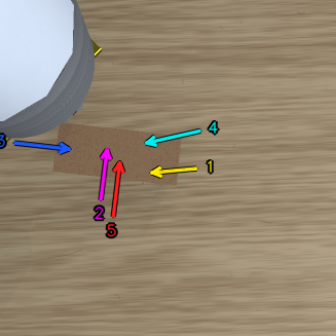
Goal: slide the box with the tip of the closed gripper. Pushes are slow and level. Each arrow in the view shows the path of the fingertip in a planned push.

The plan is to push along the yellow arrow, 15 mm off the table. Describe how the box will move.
It slides, and turns clockwise by about 20° (seen from above).
